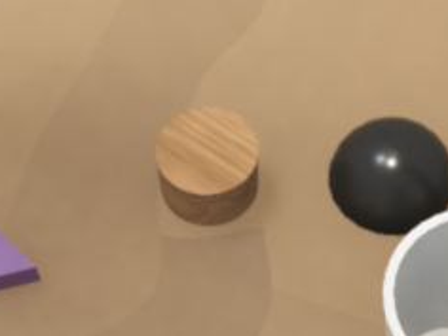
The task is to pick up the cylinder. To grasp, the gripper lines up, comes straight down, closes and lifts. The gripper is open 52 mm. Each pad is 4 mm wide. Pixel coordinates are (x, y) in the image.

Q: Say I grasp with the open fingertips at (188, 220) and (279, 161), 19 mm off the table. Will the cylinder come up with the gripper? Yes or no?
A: No
